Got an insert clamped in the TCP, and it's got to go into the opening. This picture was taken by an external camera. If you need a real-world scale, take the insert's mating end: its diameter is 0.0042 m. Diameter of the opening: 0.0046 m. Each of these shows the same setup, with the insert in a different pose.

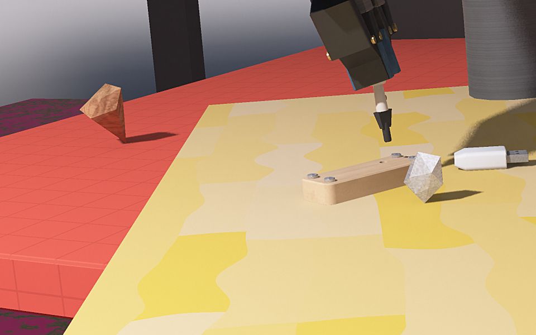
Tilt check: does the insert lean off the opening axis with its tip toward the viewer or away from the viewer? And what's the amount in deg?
2 degrees toward

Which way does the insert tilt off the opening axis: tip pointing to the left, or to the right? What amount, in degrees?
7 degrees right

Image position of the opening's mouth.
(383, 162)

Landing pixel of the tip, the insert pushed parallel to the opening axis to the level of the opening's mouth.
(389, 161)

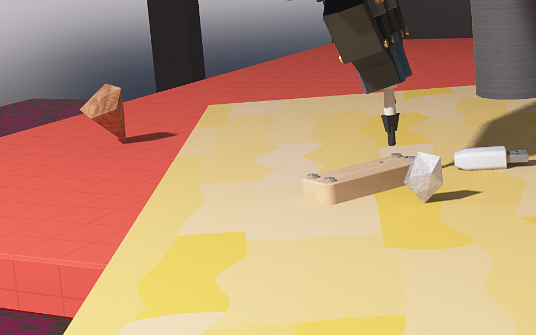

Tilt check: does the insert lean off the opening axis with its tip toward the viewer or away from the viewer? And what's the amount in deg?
0 degrees

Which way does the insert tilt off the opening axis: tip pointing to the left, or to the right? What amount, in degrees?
0 degrees

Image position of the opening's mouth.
(383, 162)

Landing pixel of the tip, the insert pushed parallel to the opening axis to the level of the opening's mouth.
(393, 161)

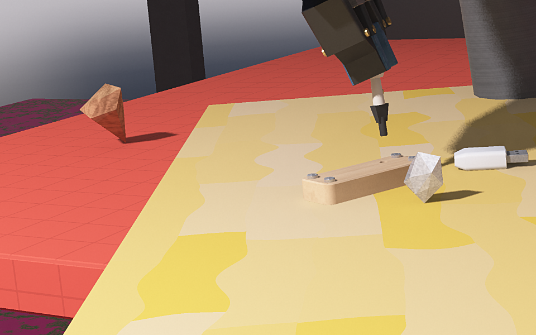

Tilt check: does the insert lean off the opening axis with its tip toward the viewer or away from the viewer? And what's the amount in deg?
5 degrees toward

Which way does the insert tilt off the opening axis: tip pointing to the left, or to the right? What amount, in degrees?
5 degrees right

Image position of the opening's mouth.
(383, 162)

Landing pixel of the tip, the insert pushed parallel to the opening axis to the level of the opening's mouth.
(385, 162)

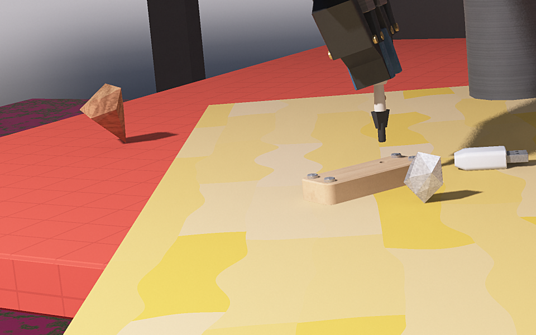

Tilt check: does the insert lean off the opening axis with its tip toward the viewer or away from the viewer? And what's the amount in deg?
0 degrees

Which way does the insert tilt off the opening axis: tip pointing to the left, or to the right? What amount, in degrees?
0 degrees

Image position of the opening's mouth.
(383, 162)

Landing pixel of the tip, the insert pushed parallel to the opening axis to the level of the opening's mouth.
(383, 162)

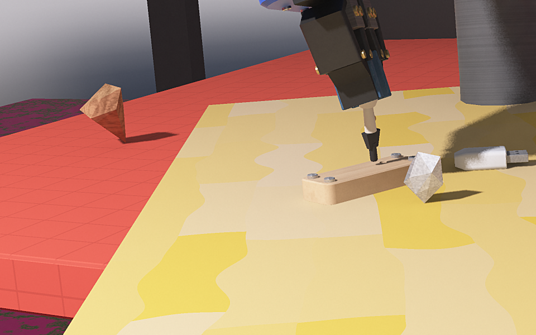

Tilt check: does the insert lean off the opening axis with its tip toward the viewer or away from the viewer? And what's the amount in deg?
11 degrees away

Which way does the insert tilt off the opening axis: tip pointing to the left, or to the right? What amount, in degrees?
3 degrees right

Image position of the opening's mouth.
(383, 162)

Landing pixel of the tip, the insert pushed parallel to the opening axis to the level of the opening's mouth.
(374, 165)

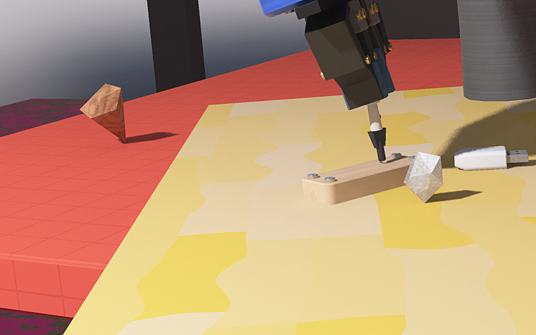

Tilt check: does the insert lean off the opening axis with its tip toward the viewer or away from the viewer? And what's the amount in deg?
1 degree toward

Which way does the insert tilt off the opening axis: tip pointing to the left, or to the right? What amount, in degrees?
7 degrees right

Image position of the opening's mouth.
(383, 162)

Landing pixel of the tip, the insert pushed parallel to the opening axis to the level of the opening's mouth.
(382, 163)

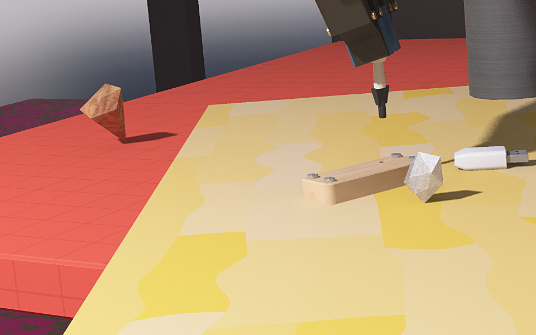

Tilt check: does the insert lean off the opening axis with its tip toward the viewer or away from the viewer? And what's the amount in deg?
6 degrees away

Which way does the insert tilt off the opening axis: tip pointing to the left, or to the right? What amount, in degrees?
2 degrees right

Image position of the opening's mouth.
(383, 162)

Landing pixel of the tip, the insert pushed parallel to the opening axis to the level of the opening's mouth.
(385, 159)

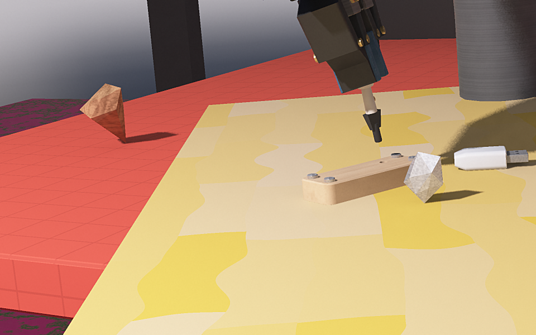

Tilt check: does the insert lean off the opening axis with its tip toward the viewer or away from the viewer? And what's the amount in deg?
6 degrees away

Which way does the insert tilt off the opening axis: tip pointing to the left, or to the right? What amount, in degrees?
9 degrees right

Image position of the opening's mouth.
(383, 162)

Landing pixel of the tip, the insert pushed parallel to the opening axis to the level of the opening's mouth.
(379, 161)
